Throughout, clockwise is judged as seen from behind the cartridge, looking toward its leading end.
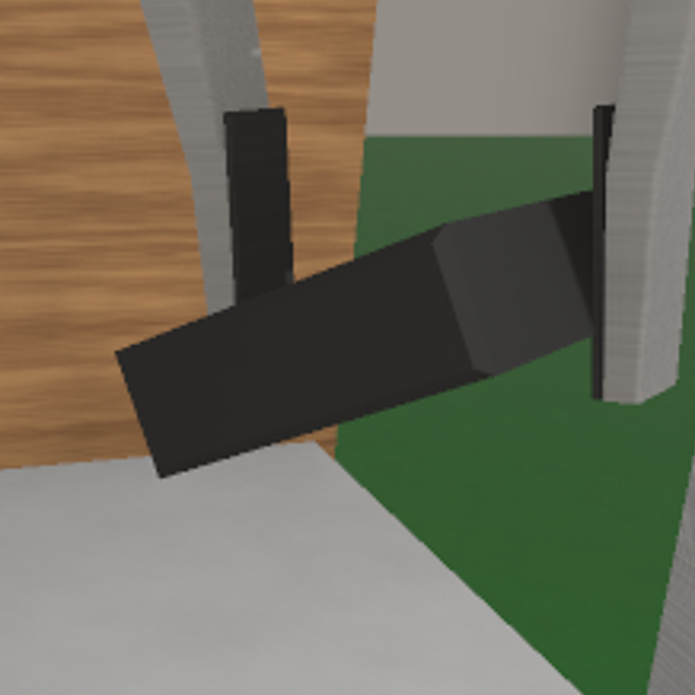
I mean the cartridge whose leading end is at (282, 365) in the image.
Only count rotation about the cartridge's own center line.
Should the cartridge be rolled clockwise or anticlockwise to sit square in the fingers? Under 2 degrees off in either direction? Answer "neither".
Anticlockwise
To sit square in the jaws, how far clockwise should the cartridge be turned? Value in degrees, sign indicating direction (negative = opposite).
-20
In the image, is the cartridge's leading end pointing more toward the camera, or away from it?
Toward
